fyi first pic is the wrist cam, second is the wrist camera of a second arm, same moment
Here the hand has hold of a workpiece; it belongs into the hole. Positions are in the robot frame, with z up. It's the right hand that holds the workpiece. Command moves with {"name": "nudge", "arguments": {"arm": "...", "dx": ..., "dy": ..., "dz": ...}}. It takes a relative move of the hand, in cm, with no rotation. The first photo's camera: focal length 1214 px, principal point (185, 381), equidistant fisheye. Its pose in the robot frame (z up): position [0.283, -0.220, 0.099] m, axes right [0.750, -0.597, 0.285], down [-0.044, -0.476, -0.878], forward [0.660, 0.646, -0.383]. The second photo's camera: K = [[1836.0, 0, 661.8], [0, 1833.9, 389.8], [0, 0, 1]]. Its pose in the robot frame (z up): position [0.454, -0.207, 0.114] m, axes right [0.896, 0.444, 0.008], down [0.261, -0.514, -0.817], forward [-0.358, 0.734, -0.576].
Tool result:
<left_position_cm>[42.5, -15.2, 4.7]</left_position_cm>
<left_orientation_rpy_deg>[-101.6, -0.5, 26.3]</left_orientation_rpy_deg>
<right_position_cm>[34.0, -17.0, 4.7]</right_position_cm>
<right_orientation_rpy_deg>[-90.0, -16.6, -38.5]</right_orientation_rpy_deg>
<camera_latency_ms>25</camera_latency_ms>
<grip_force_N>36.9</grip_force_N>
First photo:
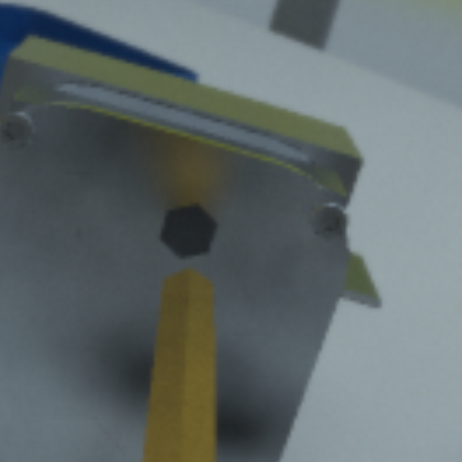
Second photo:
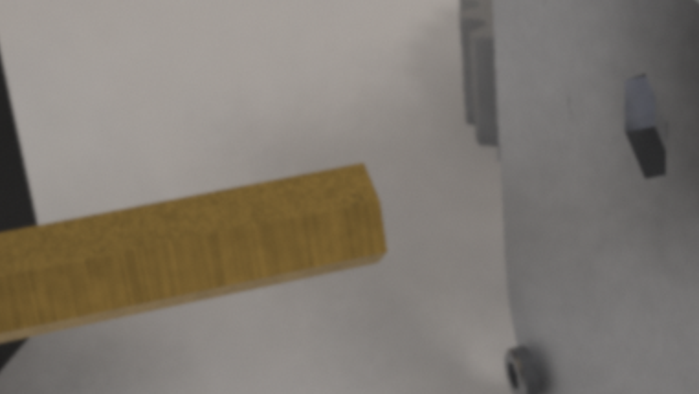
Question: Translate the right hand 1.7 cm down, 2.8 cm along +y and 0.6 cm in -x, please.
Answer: {"name": "nudge", "arguments": {"arm": "right", "dx": -0.6, "dy": 2.8, "dz": -1.7}}
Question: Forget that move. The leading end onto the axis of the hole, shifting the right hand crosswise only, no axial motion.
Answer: {"name": "nudge", "arguments": {"arm": "right", "dx": -0.1, "dy": 0.0, "dz": 0.2}}
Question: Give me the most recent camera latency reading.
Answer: 25 ms
